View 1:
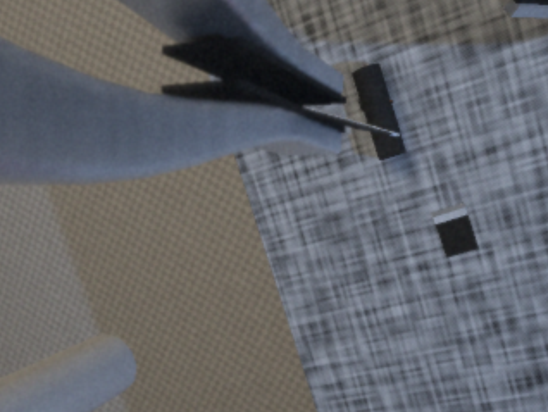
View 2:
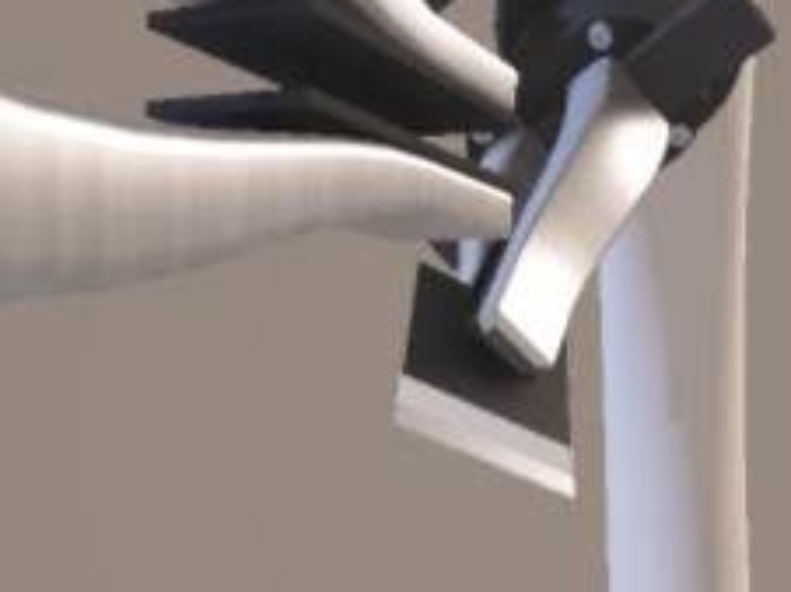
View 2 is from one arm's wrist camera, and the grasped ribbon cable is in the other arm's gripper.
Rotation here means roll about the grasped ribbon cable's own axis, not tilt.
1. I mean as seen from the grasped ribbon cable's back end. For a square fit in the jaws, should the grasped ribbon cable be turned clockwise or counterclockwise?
Counterclockwise
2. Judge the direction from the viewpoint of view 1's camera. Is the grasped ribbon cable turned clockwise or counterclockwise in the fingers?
Clockwise
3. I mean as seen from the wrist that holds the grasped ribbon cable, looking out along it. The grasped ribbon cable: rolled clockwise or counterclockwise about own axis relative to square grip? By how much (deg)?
Clockwise, 16°
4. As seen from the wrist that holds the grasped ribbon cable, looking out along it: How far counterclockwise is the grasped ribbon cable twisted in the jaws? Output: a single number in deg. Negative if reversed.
-16
